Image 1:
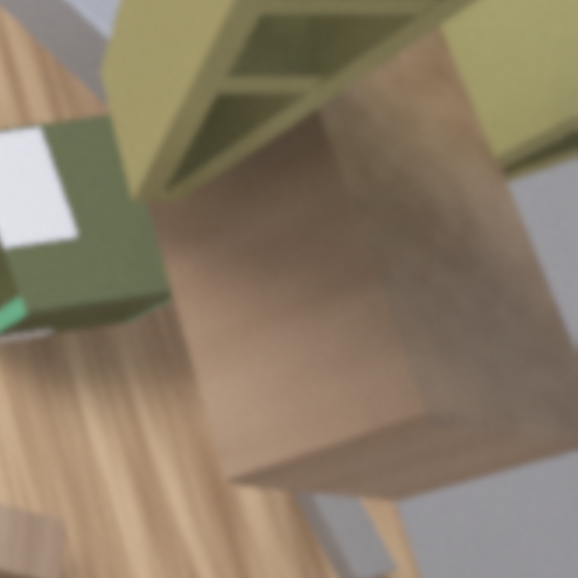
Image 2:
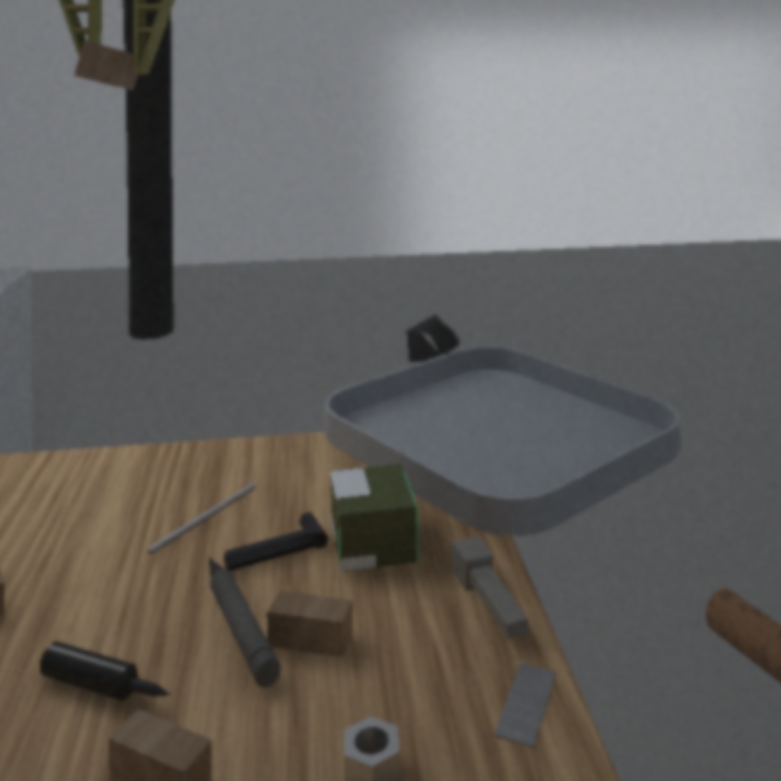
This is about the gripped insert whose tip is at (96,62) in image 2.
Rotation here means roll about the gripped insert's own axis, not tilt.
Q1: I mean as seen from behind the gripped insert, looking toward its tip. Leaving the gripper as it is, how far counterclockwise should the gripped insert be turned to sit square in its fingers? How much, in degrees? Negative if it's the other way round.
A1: -16
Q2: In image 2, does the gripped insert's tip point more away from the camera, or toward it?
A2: Toward
